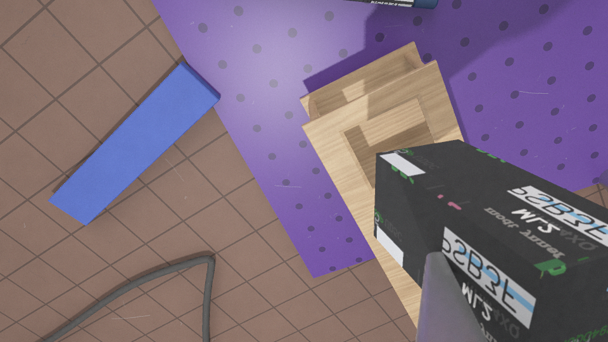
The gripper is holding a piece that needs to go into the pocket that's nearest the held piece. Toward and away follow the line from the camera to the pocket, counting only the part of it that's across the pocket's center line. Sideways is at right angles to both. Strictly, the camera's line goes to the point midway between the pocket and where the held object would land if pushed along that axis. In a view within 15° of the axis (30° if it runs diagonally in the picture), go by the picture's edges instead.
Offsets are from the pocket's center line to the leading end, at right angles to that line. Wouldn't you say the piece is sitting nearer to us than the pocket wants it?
Yes
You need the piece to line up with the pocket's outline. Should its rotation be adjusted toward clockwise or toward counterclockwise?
It should be adjusted toward counterclockwise.
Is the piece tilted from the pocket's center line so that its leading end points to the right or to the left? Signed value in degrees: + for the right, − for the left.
-18
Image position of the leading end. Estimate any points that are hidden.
[414, 187]
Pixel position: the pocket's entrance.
[394, 147]
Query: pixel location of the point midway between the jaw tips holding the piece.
[512, 255]
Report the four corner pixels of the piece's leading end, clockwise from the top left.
[376, 153], [456, 140], [447, 216], [374, 233]
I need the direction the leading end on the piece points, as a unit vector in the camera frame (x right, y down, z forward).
[-0.31, -0.37, 0.88]
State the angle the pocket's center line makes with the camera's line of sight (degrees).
31°
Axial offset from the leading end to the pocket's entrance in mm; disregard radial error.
51.2 mm
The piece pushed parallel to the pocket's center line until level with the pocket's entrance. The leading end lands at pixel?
[387, 133]
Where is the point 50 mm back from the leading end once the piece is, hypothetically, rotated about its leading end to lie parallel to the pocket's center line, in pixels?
[460, 278]
